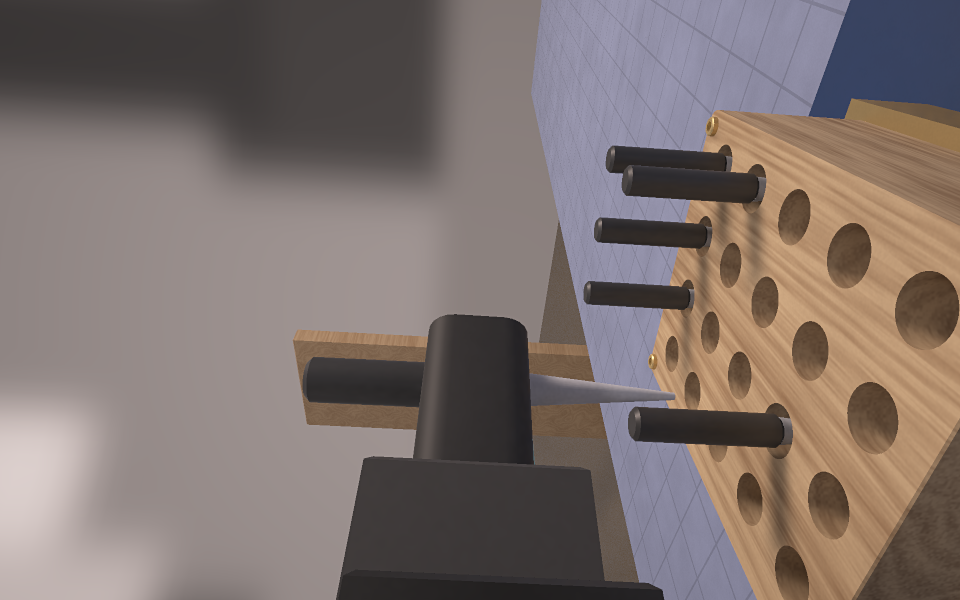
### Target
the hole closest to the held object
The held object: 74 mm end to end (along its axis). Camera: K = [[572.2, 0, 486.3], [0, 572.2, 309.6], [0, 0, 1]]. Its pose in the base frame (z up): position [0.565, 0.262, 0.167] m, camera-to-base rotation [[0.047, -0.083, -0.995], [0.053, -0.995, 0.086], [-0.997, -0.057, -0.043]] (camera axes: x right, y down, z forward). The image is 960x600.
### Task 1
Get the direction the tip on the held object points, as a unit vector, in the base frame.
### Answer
[0.00, 0.00, -1.00]

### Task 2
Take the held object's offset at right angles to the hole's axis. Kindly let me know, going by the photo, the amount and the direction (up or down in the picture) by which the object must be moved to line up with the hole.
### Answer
Down, 2.3 mm

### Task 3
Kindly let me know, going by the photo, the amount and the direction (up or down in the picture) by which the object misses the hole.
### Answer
Up, 2.3 mm

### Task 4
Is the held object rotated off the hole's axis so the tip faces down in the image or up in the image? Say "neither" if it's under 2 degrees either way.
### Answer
neither

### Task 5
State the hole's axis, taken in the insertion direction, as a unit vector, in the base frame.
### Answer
[0.00, 0.00, -1.00]

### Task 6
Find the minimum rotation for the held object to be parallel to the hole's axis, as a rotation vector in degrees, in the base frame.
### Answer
[0, 0, 0]

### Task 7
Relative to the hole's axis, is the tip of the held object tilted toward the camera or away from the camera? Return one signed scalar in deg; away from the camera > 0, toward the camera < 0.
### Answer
0
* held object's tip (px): (674, 396)
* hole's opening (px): (871, 417)
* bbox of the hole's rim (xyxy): [847, 382, 898, 454]
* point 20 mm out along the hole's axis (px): (776, 413)
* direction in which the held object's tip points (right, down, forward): [1.00, 0.05, 0.04]
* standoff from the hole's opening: 41.5 mm
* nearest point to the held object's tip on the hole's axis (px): (673, 407)
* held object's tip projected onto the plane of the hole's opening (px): (871, 406)
